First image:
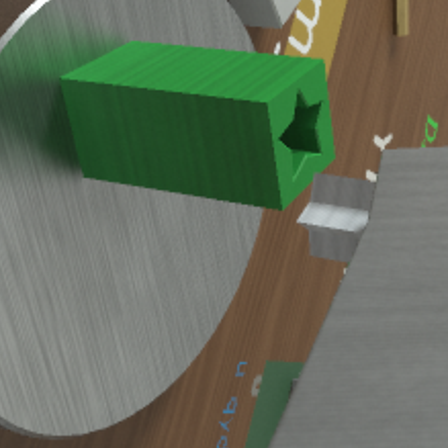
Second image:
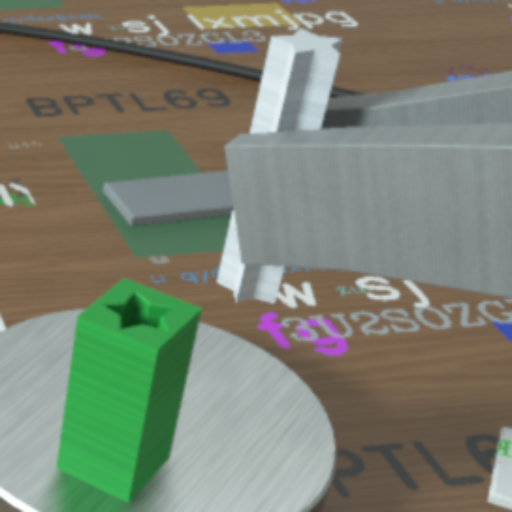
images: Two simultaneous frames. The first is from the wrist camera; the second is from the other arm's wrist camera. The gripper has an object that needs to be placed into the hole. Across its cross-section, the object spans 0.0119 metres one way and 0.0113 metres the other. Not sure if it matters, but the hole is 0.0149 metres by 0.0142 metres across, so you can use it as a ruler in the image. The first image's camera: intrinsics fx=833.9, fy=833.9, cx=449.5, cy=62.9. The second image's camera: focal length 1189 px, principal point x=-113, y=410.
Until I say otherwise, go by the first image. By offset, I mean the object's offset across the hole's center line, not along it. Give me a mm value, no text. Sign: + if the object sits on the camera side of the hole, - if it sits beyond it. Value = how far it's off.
17.9

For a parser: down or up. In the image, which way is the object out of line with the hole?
down
